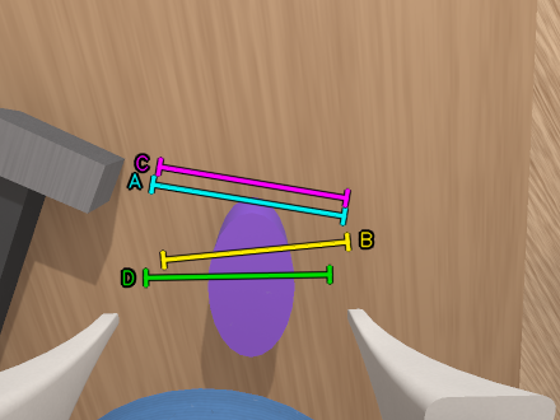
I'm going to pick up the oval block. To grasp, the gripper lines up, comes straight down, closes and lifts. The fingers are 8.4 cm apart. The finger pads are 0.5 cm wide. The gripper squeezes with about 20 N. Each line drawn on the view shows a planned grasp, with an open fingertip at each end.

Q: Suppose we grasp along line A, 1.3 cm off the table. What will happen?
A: A finger catches its edge, and pushes it aside.
